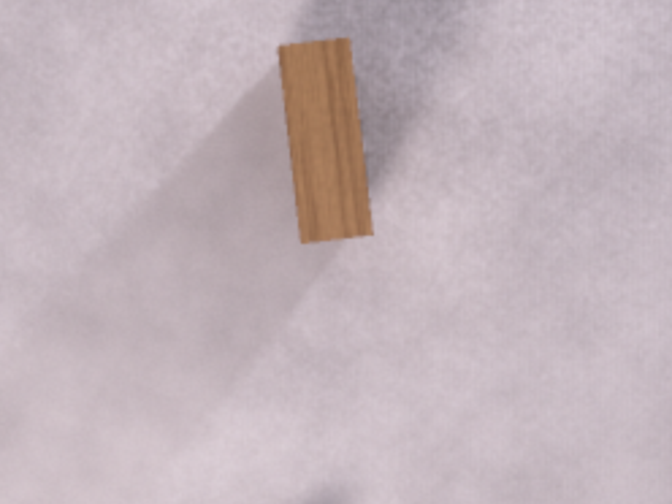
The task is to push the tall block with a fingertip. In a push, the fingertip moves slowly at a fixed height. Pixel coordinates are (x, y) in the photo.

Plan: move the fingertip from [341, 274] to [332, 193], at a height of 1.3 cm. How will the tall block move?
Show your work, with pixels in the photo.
In the photo, it goes mostly up.
The center of mass is at [324, 137].
The push's line passes through the center of mass.
Pushing up, through the center of mass, slides it with almost no turn.
Answer: It slides along with almost no turn.
